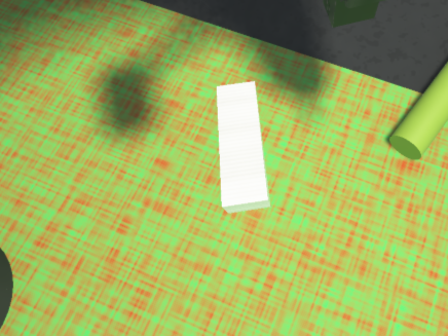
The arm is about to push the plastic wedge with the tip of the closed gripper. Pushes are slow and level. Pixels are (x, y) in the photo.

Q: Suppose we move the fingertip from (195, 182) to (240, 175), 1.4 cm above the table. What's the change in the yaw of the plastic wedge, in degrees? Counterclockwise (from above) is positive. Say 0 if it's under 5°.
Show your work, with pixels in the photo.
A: In the photo, it goes mostly right.
The center of mass is at (242, 156).
The push's line passes below the center of mass.
Pushing right, below the center of mass, turns it counterclockwise.
Answer: 22
